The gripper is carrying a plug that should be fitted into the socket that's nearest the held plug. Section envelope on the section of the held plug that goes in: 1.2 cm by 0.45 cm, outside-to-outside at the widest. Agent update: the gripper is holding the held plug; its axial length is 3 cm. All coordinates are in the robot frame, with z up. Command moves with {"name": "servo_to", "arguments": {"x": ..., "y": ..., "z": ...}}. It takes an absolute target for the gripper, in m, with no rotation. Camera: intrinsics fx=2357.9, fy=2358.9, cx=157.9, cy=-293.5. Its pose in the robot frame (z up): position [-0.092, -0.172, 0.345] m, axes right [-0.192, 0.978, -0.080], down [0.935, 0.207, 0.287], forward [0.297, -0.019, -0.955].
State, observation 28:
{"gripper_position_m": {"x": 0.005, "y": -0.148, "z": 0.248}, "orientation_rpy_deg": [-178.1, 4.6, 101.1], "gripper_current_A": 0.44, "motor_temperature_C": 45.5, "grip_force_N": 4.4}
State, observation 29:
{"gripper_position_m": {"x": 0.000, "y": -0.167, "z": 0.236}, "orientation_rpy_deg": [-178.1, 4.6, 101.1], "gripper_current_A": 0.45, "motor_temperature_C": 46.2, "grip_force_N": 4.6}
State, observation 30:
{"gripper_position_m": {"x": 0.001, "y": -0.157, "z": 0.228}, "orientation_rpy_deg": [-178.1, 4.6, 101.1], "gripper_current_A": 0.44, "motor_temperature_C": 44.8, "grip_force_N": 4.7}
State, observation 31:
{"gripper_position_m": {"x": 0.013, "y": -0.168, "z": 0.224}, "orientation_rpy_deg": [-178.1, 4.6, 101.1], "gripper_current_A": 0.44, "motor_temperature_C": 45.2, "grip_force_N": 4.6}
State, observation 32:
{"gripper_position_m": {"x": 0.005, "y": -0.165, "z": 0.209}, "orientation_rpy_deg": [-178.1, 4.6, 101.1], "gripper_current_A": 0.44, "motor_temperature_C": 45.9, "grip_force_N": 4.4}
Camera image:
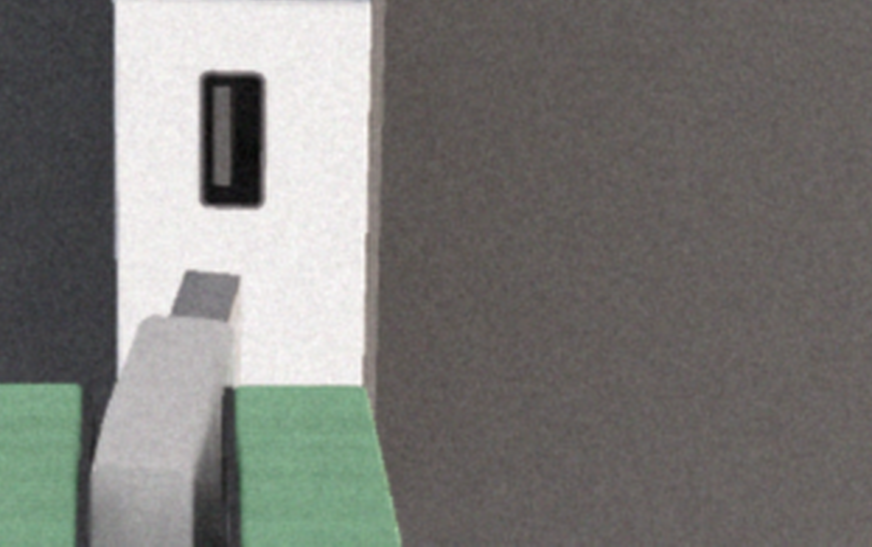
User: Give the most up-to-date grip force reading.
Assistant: 4.4 N
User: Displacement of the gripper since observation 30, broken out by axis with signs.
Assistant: {"x": 0.004, "y": -0.008, "z": -0.019}
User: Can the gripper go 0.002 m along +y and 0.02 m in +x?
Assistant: {"name": "servo_to", "arguments": {"x": 0.025, "y": -0.163, "z": 0.209}}
